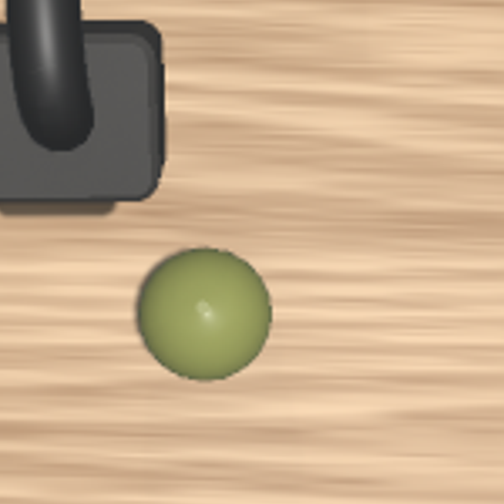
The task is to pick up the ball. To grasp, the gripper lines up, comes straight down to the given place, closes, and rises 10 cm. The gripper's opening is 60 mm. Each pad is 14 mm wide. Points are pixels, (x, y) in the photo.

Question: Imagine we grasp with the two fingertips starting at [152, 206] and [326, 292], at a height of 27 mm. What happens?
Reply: It slips out as the fingers close.
